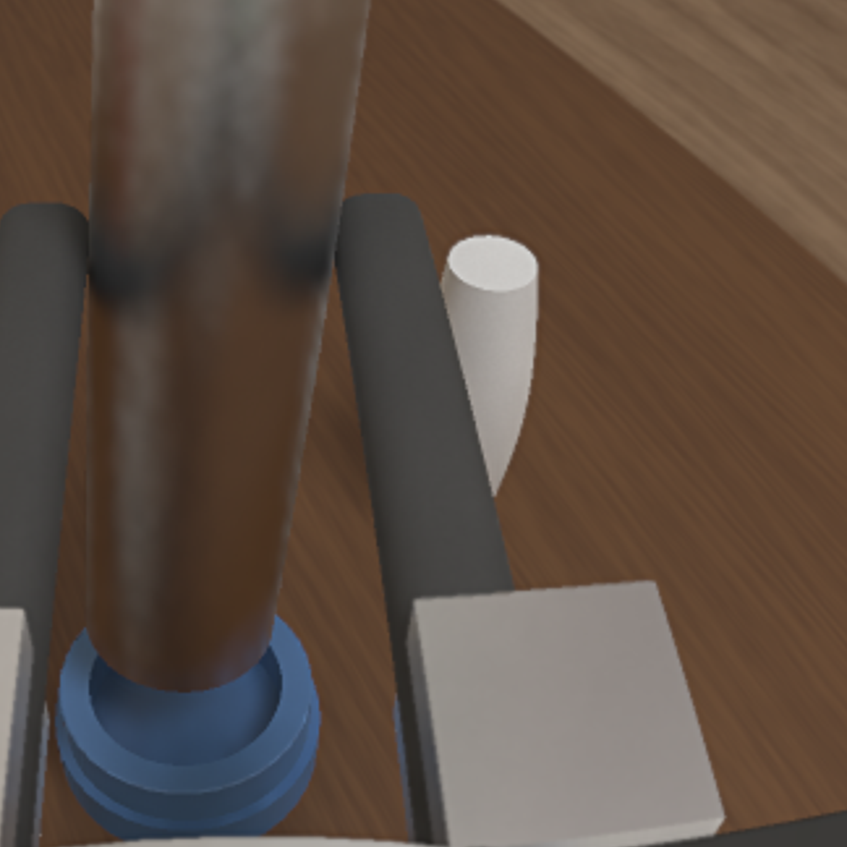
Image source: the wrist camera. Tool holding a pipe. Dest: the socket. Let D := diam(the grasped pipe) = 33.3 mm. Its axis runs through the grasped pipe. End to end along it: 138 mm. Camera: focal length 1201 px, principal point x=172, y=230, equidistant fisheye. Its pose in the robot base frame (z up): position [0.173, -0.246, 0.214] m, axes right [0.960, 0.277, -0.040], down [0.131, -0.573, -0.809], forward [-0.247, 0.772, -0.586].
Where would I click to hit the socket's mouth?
x=185, y=682
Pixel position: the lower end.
x=179, y=616
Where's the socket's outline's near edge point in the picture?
x=190, y=765
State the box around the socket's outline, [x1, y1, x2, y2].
[89, 606, 281, 765]
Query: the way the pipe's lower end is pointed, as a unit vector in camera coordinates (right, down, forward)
[-0.05, 0.84, 0.53]
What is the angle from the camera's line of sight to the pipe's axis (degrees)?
39 degrees
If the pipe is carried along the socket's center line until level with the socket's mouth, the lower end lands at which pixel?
x=182, y=666
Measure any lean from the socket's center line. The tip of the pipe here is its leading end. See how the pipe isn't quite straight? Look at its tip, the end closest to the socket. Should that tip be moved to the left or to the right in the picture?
Right
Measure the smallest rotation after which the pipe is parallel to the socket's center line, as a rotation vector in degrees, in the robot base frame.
[5, -4, 0]
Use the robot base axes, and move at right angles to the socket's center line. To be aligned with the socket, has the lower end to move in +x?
yes
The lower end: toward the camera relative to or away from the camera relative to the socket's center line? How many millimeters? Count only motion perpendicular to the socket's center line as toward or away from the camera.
away, 3.7 mm
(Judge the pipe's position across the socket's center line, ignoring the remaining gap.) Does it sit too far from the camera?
Yes.
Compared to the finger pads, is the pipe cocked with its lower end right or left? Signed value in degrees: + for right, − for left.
-5
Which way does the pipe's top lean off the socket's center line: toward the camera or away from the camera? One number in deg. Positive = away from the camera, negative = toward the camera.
3
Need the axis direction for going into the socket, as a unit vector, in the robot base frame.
[0.00, 0.00, -1.00]
